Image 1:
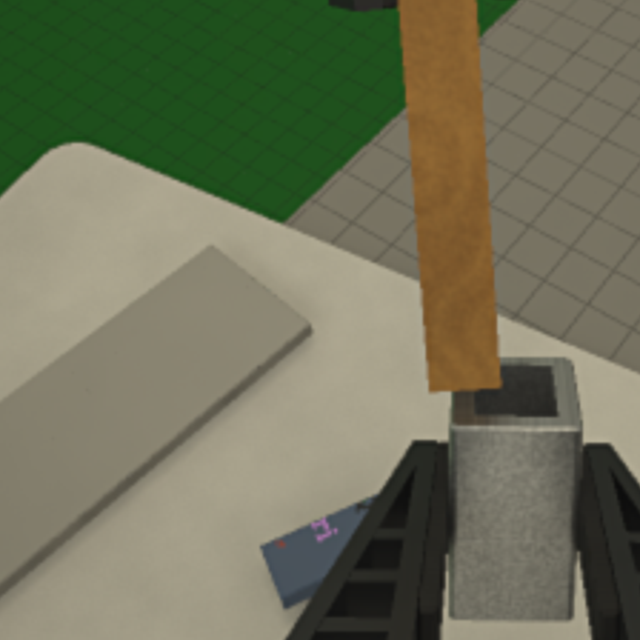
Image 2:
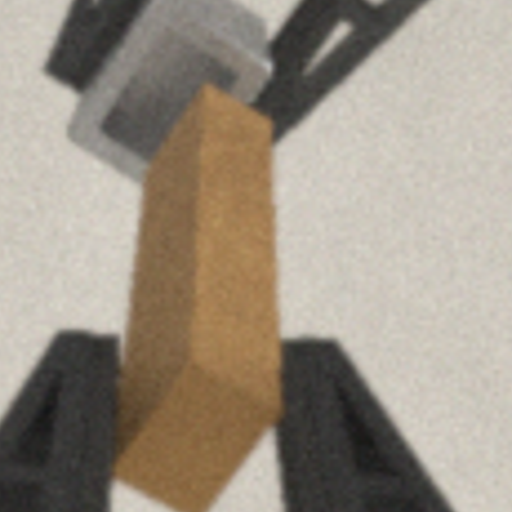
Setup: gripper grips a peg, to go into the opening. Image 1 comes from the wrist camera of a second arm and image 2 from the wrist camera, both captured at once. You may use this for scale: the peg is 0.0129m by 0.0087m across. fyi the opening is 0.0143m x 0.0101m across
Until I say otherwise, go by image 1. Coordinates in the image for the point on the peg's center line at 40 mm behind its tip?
(442, 51)
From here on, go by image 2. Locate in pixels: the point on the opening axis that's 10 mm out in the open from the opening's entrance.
(165, 124)
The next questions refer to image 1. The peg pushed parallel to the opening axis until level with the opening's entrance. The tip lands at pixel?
(464, 383)
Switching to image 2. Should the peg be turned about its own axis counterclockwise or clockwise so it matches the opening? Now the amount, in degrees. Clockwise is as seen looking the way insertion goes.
clockwise, 2°
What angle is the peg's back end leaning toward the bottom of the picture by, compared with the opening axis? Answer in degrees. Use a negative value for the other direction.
9
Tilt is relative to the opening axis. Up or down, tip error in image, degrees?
Up 9°
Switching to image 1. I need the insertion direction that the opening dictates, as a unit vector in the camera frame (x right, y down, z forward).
[-0.02, 0.95, 0.32]
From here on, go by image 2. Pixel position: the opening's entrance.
(168, 102)
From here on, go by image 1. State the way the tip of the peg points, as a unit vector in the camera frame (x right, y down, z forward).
[0.06, 0.98, 0.18]
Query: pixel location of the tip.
(464, 373)
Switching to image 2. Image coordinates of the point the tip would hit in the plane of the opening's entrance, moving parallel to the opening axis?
(207, 143)
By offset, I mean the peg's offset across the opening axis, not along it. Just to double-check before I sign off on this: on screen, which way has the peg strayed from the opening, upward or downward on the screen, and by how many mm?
Downward, 4.7 mm
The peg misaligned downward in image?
Yes
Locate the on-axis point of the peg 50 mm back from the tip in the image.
(197, 390)
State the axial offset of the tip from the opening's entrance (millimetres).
1.3 mm
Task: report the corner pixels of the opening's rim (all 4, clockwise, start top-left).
(165, 26), (240, 75), (170, 177), (96, 129)
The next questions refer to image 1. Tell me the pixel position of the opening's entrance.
(515, 389)
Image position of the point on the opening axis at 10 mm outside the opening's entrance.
(517, 315)
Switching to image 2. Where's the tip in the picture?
(207, 146)
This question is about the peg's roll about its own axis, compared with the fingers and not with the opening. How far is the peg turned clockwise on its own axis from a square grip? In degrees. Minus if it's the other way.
30
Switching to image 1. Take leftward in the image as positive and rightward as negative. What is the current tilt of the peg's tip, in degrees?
-5°
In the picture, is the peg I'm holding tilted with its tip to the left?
No
